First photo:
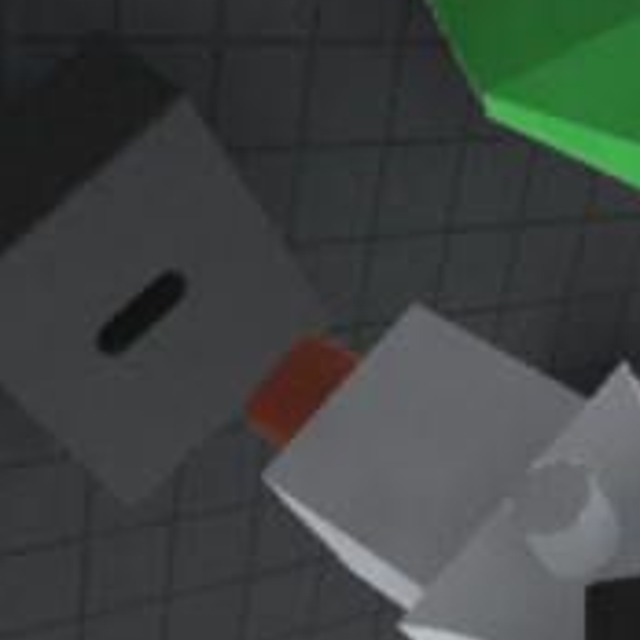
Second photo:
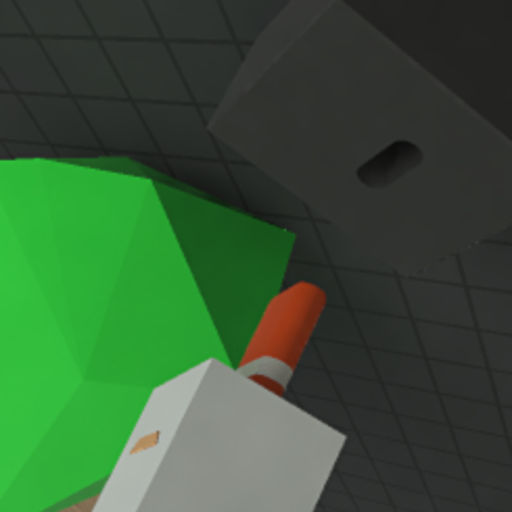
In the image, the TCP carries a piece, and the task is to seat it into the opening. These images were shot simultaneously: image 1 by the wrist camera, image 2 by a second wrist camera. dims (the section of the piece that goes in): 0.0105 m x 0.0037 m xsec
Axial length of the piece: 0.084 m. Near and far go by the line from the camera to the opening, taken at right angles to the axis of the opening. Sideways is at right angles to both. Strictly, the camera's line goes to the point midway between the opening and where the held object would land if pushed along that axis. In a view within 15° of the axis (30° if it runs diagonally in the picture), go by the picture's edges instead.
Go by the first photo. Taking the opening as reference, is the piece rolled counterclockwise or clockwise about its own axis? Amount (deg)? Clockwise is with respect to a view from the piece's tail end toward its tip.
3° counterclockwise
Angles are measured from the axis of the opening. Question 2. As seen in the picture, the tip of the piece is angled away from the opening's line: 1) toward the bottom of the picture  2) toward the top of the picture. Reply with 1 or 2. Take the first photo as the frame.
1
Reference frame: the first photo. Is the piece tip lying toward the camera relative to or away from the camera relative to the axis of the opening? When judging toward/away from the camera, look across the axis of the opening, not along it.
Away
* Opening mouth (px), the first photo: (142, 313)
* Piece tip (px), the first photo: (284, 379)
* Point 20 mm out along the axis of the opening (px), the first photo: (255, 412)
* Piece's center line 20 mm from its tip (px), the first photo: (424, 468)
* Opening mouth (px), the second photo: (389, 165)
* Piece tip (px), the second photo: (298, 298)
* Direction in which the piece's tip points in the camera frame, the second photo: [0.42, -0.88, 0.24]
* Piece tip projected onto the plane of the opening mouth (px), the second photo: (361, 173)
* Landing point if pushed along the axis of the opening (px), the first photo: (180, 292)
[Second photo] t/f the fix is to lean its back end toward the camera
true
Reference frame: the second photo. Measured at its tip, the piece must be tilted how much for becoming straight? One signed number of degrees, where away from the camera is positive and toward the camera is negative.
+5°
